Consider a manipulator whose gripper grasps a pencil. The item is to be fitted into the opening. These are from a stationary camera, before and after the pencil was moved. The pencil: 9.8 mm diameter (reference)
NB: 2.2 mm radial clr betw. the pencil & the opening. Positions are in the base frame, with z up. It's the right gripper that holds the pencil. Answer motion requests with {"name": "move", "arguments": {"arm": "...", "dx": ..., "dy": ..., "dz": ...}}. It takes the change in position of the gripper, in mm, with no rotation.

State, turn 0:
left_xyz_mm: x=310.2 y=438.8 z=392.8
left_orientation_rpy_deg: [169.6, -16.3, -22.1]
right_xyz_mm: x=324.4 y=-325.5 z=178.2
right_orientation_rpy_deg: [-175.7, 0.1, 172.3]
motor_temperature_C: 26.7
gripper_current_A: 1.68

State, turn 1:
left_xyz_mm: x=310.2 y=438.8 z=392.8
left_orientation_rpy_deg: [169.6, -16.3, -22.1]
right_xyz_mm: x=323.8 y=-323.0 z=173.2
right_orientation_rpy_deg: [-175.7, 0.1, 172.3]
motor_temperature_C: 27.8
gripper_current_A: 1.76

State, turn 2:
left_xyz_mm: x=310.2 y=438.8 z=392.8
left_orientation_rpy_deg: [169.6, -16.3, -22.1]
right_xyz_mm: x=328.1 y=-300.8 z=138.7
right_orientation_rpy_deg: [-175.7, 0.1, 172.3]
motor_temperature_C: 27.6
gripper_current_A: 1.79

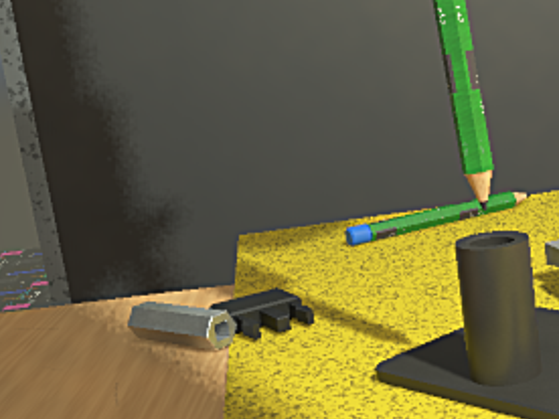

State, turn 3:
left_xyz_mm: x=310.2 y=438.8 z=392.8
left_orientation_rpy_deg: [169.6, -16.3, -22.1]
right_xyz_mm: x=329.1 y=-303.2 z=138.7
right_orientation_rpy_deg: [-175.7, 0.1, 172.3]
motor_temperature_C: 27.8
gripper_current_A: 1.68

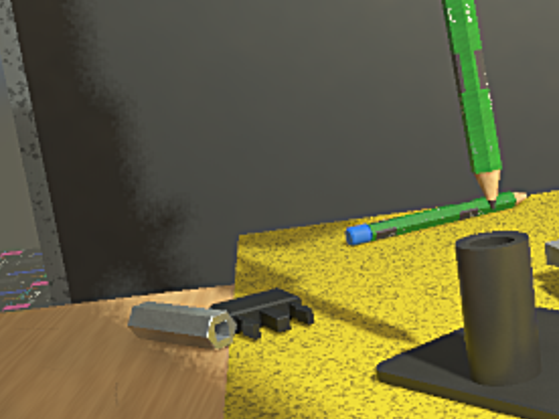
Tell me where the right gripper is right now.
x=329.1 y=-303.2 z=138.7
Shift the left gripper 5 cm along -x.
{"name": "move", "arguments": {"arm": "left", "dx": -50.0, "dy": 0.0, "dz": 0.0}}
